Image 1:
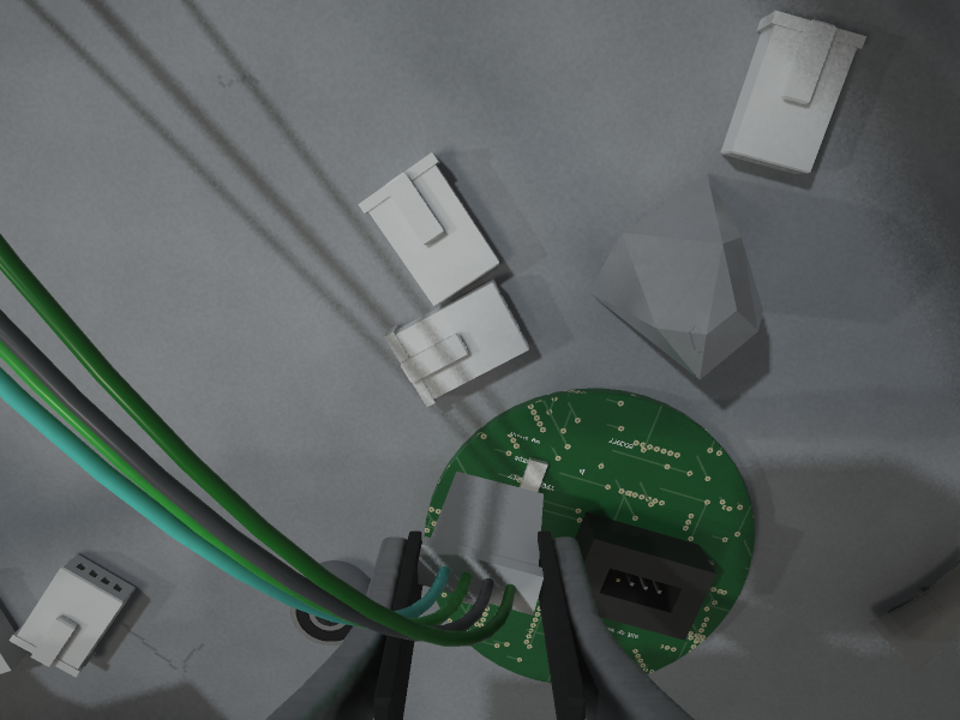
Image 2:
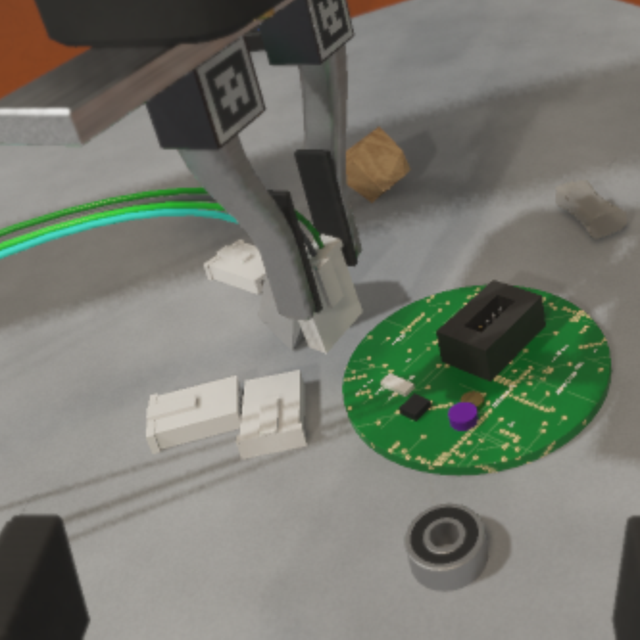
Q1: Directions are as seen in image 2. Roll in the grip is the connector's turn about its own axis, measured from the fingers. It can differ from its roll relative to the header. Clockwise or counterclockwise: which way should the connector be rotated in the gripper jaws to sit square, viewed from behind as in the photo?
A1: Counterclockwise
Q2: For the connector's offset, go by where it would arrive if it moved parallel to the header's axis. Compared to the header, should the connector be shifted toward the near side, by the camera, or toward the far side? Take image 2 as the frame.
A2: Toward the far side, 11.7 mm.
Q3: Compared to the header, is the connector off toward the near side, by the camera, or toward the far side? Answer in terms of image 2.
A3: Toward the near side, 11.7 mm.
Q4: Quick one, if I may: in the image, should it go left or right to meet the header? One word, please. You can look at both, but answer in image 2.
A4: right
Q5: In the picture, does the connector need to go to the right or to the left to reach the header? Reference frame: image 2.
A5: It needs to go to the right.
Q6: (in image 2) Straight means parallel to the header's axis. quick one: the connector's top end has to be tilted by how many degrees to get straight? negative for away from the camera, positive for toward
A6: -6°
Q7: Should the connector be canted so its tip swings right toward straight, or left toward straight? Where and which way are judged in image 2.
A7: Left
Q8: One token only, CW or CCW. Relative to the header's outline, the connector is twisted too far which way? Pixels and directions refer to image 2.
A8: CCW
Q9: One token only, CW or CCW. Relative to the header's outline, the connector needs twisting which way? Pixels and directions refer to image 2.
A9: CW
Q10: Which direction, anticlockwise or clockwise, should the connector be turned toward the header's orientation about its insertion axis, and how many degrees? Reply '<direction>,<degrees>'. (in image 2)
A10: clockwise,5
